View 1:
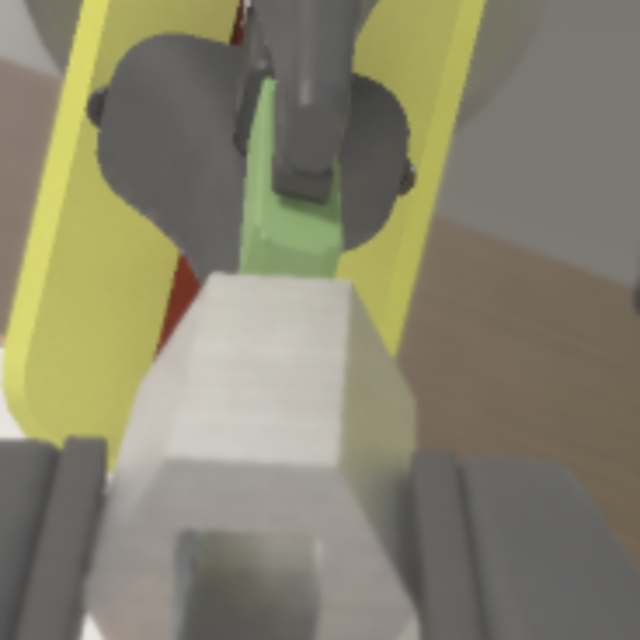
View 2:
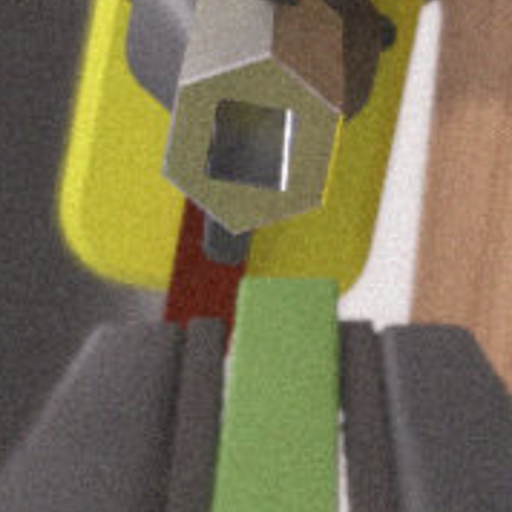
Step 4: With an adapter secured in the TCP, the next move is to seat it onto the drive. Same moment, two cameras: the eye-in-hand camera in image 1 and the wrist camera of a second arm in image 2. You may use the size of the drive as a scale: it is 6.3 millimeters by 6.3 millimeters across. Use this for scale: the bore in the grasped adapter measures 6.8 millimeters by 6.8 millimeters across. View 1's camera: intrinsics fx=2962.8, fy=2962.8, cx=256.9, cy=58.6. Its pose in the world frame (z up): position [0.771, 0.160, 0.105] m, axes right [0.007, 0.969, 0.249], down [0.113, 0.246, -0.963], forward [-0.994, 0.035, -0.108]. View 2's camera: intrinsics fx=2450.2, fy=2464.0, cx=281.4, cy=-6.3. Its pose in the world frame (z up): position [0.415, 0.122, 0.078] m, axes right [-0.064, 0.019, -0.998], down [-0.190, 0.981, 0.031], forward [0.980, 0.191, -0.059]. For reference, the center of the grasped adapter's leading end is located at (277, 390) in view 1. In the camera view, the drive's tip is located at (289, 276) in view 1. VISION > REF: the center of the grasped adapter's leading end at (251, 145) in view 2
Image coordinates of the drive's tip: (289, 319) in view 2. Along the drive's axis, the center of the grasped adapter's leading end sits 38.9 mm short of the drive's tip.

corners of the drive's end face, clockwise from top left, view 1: (262, 232), (334, 249), (317, 319), (244, 303)
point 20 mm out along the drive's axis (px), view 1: (288, 360)
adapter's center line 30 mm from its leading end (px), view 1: (249, 580)
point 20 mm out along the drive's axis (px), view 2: (294, 231)
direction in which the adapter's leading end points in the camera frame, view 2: [-0.02, 0.23, -0.97]
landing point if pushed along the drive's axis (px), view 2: (232, 297)
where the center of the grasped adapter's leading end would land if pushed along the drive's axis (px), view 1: (281, 221)
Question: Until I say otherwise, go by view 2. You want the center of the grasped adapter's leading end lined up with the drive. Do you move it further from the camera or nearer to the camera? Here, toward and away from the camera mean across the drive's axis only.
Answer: further
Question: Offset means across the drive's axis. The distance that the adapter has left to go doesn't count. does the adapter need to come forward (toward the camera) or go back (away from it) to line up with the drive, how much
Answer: back, 1.2 mm
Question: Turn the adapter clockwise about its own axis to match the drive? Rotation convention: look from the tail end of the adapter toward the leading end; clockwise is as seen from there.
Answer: yes
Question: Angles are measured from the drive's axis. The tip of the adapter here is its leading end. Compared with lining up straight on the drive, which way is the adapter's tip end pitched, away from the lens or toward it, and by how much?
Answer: Away from the lens, 2°
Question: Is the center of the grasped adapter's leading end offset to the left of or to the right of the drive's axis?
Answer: left
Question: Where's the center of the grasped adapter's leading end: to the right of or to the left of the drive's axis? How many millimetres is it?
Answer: left, 3.8 mm
